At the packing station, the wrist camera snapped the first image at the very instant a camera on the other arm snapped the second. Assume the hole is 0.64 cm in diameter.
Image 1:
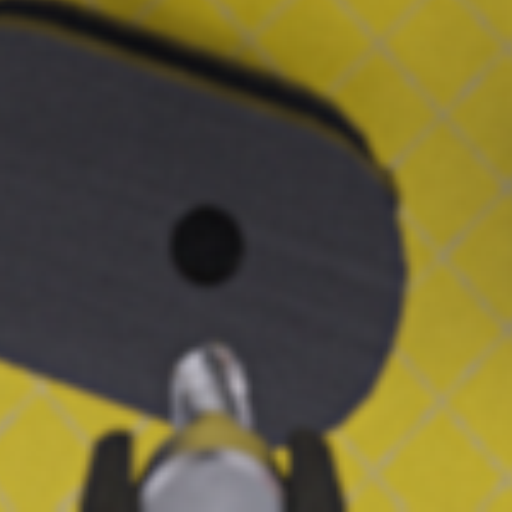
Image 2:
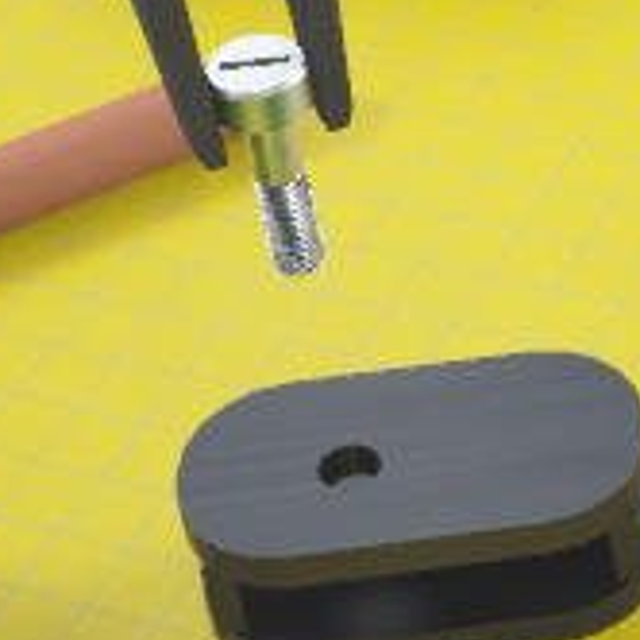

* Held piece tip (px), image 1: [209, 382]
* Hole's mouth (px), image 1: [207, 246]
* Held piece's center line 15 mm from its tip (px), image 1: [211, 479]
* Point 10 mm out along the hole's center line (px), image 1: [207, 287]
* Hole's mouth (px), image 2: [349, 467]
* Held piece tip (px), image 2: [300, 262]
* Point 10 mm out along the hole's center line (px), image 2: [332, 394]
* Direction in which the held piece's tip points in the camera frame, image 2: [0.04, 0.76, 0.65]
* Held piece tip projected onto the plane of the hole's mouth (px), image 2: [346, 462]
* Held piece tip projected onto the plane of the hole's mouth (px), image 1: [207, 257]

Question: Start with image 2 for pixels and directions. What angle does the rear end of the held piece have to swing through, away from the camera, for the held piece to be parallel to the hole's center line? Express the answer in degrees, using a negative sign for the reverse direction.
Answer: 0

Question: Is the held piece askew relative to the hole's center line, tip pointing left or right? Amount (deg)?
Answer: 0 degrees
